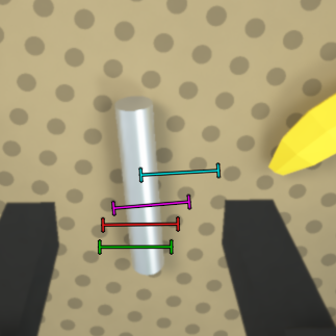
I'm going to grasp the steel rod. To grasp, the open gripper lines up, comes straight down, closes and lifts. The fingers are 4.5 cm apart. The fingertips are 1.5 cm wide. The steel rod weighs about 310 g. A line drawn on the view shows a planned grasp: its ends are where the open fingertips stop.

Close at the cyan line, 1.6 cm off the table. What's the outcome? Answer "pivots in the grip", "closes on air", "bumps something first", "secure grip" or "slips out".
bumps something first
